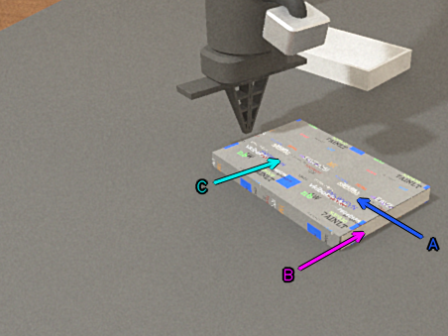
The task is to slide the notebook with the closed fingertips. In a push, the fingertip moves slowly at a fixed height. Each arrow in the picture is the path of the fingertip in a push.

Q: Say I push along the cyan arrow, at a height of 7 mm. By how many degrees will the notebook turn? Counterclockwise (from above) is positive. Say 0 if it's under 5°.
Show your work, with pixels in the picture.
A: The push goes from (215, 182) to (277, 161).
In the picture, it goes mostly right.
The center of mass is at (316, 175).
The push's line passes above the center of mass.
Pushing right, above the center of mass, turns it clockwise.
Answer: -19
